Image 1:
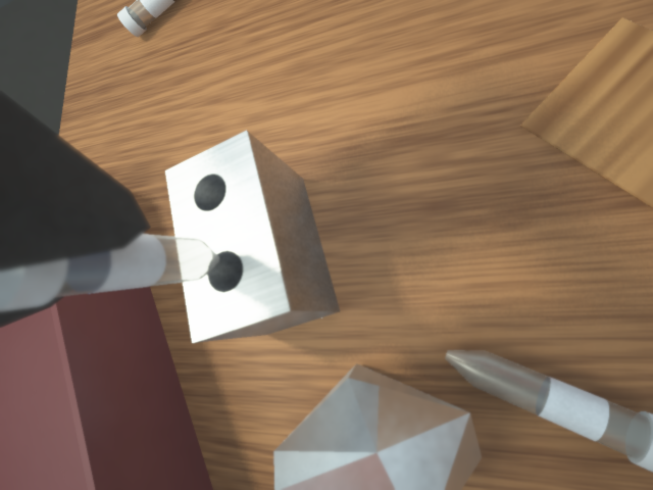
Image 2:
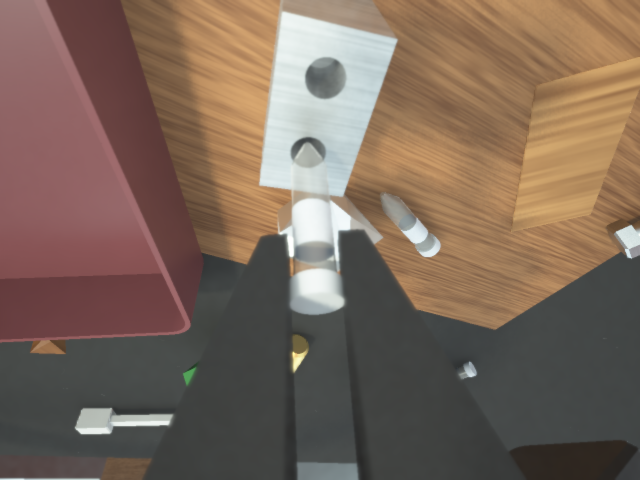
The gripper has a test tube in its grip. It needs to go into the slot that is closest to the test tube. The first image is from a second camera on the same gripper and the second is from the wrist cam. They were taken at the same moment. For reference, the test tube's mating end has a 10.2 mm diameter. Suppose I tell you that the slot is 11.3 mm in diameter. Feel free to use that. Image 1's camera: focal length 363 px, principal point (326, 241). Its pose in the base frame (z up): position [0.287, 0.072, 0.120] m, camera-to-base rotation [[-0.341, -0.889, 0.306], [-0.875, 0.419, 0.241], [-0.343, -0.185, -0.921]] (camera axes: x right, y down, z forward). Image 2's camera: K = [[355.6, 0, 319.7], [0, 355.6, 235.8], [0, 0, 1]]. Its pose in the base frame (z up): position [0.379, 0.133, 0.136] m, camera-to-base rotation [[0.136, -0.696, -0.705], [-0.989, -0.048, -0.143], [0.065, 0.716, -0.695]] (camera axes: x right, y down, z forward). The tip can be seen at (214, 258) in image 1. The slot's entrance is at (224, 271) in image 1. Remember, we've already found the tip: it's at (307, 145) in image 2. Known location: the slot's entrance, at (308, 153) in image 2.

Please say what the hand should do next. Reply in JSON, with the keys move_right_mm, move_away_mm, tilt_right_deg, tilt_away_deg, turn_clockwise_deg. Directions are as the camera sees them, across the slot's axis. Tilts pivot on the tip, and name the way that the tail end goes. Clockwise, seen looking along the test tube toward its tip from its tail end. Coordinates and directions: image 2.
{"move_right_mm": 0.1, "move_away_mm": 3.7, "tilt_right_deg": 1, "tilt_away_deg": -10, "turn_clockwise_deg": 0}
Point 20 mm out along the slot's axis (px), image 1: (168, 261)
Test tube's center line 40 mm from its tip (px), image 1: (73, 261)
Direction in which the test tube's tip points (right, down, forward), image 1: [0.26, 0.04, 0.97]
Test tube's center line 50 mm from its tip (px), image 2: (316, 298)
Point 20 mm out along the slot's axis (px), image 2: (311, 193)
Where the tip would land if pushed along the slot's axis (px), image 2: (307, 142)
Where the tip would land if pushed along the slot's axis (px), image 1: (219, 259)
